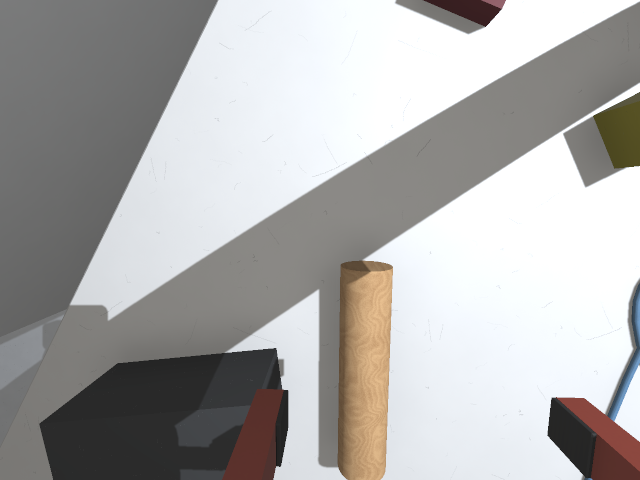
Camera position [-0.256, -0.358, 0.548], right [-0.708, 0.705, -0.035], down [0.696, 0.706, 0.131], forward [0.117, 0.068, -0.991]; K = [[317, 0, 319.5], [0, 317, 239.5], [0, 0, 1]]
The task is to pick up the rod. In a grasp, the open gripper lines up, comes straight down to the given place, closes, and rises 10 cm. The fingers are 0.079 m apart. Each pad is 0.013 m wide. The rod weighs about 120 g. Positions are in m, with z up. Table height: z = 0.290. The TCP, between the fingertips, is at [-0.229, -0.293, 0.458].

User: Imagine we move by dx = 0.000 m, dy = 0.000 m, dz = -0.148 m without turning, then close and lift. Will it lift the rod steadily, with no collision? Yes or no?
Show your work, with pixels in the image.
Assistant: Open fingertips: [314, 283] and [417, 284]
Their height above the table: 0.020 m
Way in: clear.
The fingers overlap it by 0.020 m from their tips.
Width at the pads: 0.039 m
Once gripped, the pads press on it about 5° from head-on.
Weight: about 120 g
Center of mass: [363, 369], 0.070 m horizontally from the middle of where it's gripped
The pads can hold that.
Answer: Yes

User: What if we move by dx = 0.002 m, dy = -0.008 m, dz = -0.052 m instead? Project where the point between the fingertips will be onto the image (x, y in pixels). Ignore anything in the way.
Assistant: [372, 329]

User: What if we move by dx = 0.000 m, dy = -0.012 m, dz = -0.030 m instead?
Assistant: [375, 341]

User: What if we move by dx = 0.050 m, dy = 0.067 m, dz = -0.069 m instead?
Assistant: [399, 468]

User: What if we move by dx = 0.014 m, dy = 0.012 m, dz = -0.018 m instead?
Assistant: [396, 424]

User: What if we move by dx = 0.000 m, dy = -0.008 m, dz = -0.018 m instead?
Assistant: [387, 362]

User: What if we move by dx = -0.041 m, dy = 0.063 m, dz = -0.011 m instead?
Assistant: [625, 438]
